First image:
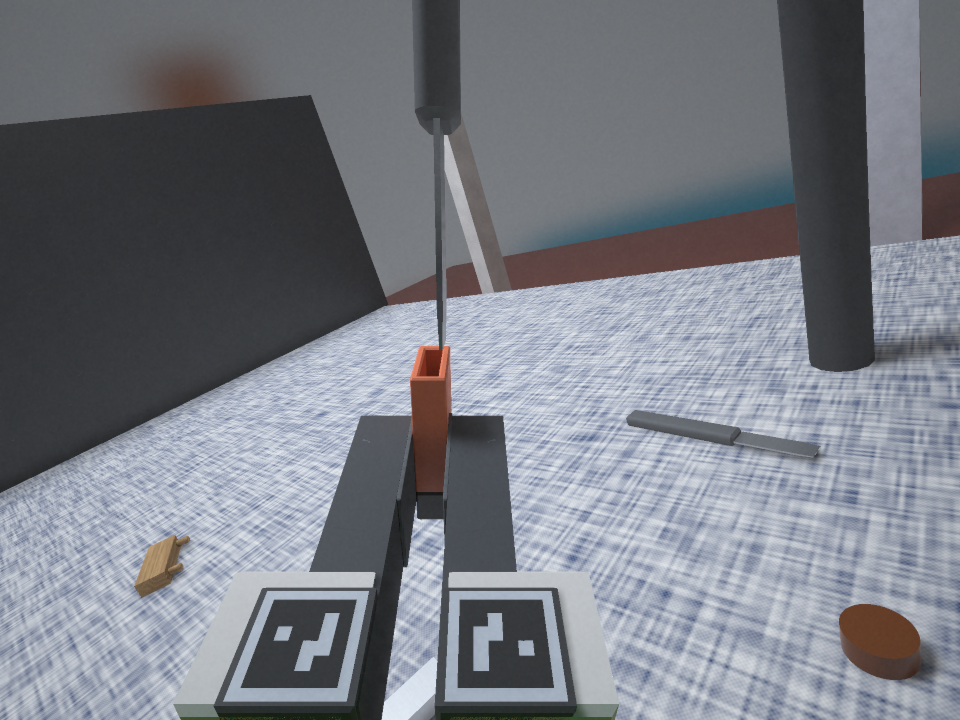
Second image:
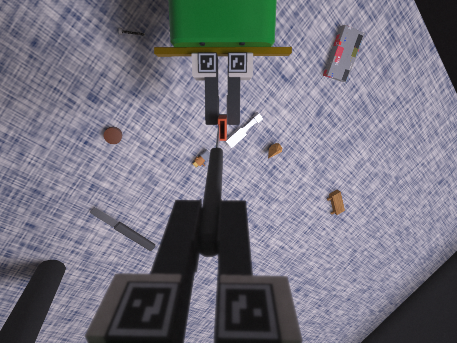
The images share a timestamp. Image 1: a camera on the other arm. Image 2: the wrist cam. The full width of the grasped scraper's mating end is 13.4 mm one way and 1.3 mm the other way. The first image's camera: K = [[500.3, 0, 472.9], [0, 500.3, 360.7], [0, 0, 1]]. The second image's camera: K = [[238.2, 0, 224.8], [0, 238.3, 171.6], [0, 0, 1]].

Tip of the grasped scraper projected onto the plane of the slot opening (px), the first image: [443, 360]
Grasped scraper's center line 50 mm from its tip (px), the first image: [438, 105]
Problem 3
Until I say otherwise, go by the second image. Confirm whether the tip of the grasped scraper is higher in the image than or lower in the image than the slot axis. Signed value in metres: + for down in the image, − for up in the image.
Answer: 0.000
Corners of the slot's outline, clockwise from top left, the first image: [425, 348], [442, 348], [438, 375], [418, 375]
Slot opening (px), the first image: [431, 360]
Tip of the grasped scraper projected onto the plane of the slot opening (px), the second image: [219, 130]
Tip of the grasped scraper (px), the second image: [219, 130]
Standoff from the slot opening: 0.004 m
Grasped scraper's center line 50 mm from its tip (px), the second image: [216, 158]
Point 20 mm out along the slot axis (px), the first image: [428, 272]
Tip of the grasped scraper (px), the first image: [442, 345]
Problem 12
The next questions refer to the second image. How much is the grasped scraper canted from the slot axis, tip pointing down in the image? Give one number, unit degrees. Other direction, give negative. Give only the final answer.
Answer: -12
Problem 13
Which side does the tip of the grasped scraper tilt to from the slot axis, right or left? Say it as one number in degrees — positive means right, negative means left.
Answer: 0
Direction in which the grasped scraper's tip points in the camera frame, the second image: [0.01, -0.54, 0.84]
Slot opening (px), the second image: [222, 129]
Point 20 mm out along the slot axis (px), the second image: [221, 134]
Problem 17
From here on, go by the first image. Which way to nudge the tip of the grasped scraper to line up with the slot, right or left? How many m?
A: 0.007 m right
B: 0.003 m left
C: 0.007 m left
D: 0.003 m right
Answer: B
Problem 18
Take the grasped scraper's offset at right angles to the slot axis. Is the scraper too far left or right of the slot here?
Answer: right
